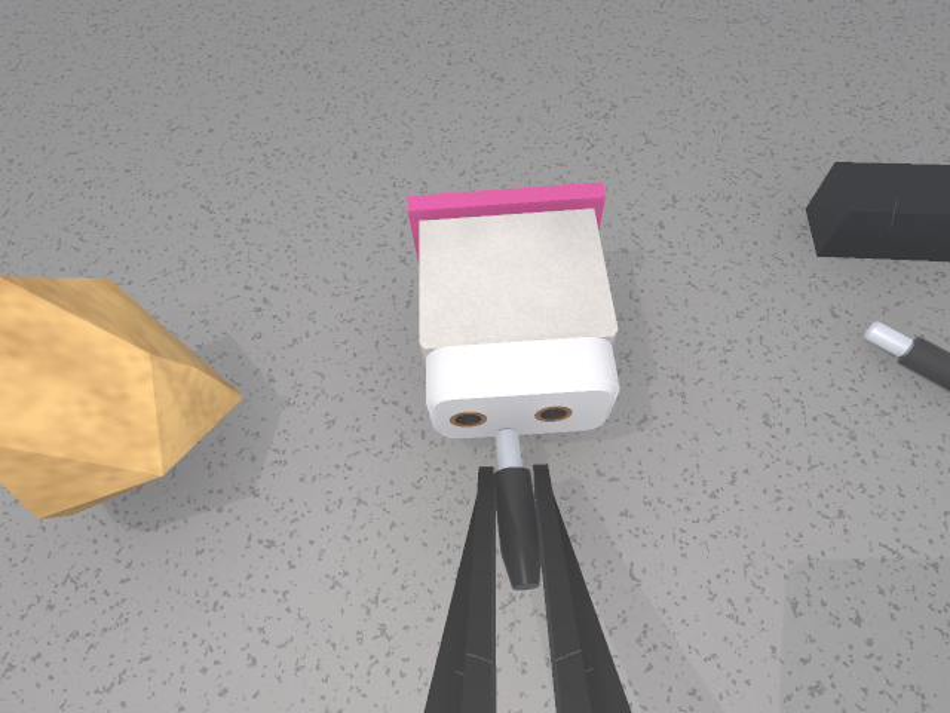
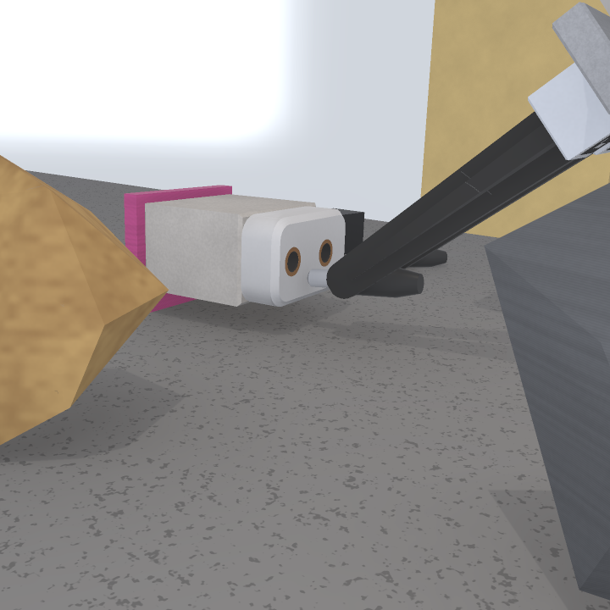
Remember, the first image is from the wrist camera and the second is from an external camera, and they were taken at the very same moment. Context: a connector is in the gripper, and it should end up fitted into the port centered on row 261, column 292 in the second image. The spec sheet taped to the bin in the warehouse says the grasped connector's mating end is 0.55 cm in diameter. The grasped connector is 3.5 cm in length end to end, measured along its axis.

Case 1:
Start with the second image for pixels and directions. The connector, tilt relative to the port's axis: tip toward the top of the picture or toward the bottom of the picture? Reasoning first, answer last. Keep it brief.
Tip at (310, 277)
30 mm back along its center line: (402, 282)
If it were straight, that would be at (400, 292)
The difference has a component of 9.4 px toward the top of the picture
At about 3.5 px/mm, that's 9.4 / 3.5 = 2.7 mm
Its back end leans asin(2.7 / 30) = 5° that way, so its tip points toward the bottom of the picture
=> down

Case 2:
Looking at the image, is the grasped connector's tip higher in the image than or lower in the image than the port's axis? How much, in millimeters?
3.9 mm lower

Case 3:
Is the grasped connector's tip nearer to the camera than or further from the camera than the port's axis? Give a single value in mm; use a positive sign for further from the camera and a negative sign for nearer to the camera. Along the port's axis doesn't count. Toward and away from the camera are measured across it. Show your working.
The second image: tip at (310, 277), port at (292, 261)
The first image: tip at (506, 431), port at (468, 419)
Let g be the gap along the axis, d the offset away from the second image's camera, and s the offset downward in the second image
s ≈ 3.9 mm
In the second image it looks 6.0 mm out along the axis: 0.86 g + 0.52 d - 0.01 s = 6.0
In the first image it looks 8.9 mm across the axis (right is positive): 0.98 d - 0.19 s = 8.9
Solving: g = 1.1 mm, d = 9.8 mm
=> 9.8

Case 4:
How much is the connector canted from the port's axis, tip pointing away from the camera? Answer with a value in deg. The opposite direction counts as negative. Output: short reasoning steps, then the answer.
If it were straight, the connector would be seen about 60° from end-on
It's seen about 62° from end-on
Its back end leans 62 - 60 = 2° further from the camera, so its tip points nearer to the camera
=> -2
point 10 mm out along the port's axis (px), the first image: (470, 461)
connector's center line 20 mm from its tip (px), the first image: (516, 513)
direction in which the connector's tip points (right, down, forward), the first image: [-0.08, -0.82, 0.56]
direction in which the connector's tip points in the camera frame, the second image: [-0.88, -0.07, 0.48]
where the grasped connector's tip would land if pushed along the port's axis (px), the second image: (307, 277)
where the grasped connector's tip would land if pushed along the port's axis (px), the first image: (505, 427)
